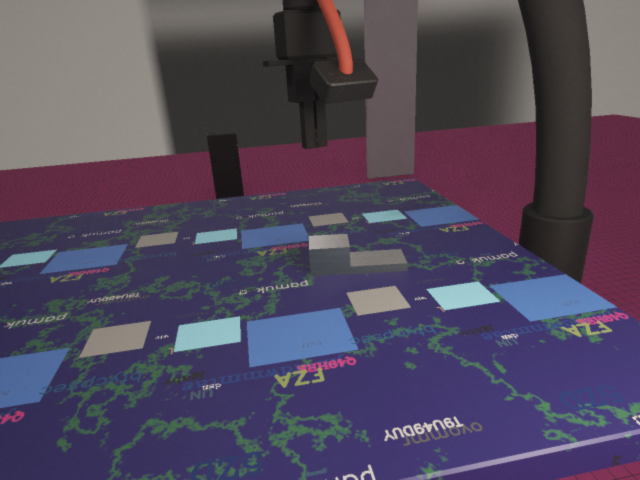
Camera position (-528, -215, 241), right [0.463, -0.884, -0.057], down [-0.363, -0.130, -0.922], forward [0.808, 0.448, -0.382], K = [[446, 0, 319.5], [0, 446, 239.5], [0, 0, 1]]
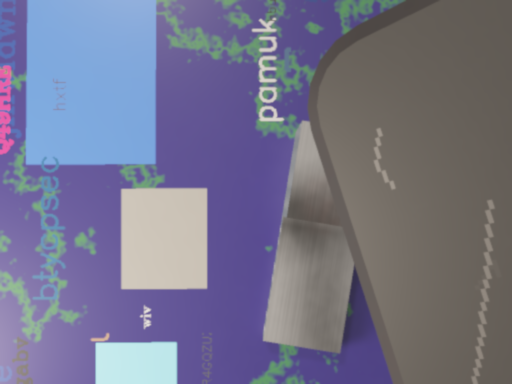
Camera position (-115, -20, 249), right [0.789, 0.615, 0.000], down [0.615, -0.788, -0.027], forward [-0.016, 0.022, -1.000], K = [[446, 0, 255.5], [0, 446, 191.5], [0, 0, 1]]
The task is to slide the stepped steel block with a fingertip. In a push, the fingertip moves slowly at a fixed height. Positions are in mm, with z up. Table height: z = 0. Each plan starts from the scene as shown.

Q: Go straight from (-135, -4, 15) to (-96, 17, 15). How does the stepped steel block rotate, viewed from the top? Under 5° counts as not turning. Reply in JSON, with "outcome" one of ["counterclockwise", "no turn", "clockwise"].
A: {"outcome": "clockwise"}

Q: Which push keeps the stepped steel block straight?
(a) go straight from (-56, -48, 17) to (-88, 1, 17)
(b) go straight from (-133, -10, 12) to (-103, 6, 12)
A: (a)

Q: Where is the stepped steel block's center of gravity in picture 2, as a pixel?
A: (324, 209)

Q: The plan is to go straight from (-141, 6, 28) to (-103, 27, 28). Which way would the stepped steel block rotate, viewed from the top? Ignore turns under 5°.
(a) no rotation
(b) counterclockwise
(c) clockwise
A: c

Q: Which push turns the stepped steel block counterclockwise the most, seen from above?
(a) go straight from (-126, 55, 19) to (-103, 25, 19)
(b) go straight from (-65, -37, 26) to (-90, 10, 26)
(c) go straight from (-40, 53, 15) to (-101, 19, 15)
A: (c)
